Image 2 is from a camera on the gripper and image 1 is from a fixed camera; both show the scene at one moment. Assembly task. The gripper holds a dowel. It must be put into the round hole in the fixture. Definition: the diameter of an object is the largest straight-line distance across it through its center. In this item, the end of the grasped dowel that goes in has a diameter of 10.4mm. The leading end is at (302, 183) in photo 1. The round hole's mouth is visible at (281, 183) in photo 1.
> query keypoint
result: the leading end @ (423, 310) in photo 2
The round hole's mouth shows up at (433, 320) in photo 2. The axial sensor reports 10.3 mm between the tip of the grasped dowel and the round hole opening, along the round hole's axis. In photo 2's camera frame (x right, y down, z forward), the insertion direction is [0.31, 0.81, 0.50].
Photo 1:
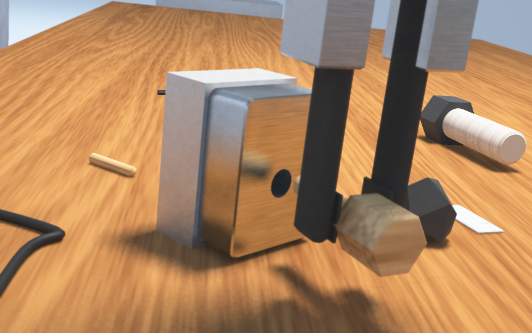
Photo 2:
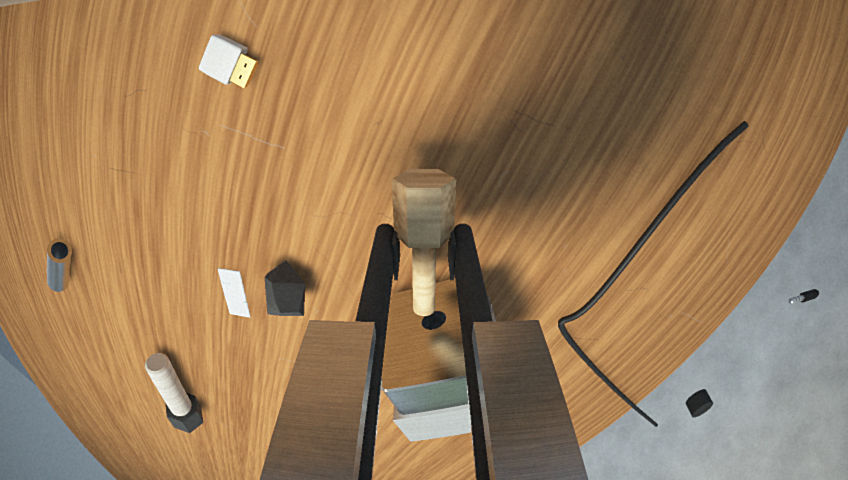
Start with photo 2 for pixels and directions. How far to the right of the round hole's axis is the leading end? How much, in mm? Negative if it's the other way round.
-2.5
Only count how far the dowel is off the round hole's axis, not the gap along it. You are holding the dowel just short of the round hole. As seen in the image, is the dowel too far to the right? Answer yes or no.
No
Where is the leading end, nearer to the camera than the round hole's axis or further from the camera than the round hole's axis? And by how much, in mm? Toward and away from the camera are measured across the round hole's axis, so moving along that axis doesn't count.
2.0 mm nearer
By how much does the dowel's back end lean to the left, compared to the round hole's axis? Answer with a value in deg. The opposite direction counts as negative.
-18
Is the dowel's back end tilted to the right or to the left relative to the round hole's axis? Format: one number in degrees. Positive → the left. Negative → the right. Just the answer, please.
-18
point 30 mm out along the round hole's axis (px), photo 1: (334, 203)
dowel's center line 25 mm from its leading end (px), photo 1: (334, 204)
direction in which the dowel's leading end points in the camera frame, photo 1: [-0.46, -0.31, 0.83]
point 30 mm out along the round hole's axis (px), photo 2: (414, 275)
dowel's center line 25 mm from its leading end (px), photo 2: (423, 268)
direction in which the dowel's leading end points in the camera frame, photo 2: [0.00, 0.86, 0.51]
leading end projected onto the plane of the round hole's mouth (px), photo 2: (430, 324)
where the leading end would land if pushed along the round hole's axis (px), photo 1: (284, 177)
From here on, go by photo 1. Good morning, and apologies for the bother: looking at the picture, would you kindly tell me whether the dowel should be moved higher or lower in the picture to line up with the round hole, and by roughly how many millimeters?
Lower, by 3.1 mm
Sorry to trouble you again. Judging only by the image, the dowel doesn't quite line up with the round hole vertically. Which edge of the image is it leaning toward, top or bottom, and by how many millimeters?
Top, 3.1 mm
